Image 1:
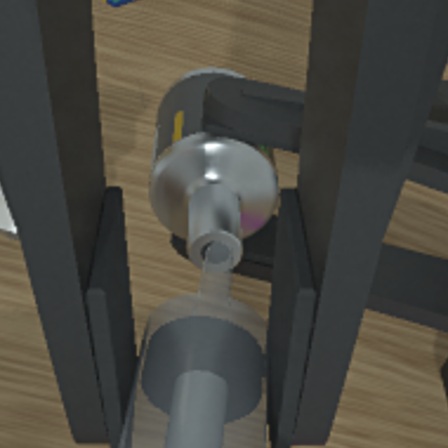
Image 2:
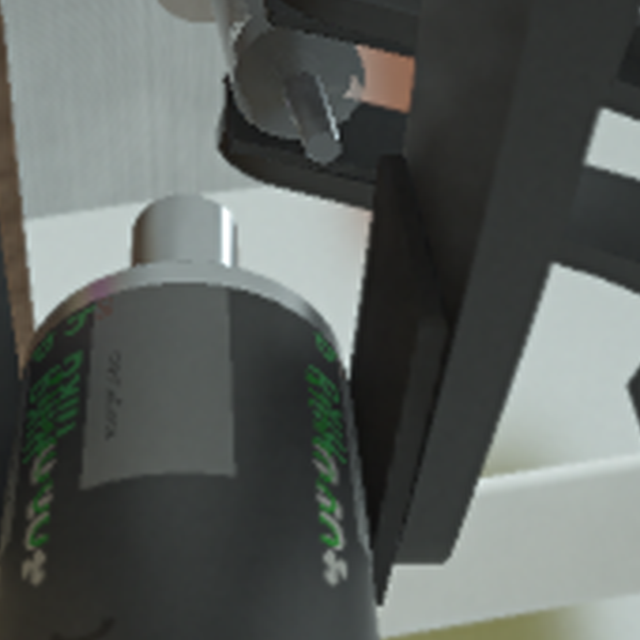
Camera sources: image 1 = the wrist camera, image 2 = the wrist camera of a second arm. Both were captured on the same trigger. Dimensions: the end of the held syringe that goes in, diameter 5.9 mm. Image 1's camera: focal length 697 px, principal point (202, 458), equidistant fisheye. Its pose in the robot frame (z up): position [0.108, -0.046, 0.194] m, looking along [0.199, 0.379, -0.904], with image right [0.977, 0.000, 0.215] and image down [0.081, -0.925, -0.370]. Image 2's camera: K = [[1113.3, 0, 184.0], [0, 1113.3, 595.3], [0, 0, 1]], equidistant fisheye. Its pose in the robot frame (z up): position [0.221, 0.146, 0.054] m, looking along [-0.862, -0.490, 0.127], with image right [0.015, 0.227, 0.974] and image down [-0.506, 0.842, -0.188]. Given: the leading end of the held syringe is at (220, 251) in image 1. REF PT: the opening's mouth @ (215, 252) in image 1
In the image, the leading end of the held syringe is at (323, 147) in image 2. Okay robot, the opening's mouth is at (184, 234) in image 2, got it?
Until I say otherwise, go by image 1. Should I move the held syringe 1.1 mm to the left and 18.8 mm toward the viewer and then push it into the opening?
Not yet. That move goes the wrong way. Tilt the held syringe's rear end 6° to the right and 2° toward the viewer, pivoting on its leading end. Move the held syringe 1.1 mm to the left and 18.8 mm away from the viewer. Then push it straight in.
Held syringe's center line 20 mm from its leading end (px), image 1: (209, 333)
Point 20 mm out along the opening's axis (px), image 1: (216, 313)
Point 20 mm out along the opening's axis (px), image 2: (184, 139)
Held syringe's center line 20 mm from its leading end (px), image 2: (300, 85)
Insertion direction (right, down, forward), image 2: [0.00, 0.84, -0.55]
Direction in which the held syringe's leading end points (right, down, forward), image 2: [0.07, 0.78, -0.62]
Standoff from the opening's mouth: 24.2 mm
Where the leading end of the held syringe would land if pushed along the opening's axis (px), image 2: (341, 261)
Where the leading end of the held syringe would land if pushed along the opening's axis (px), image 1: (218, 180)
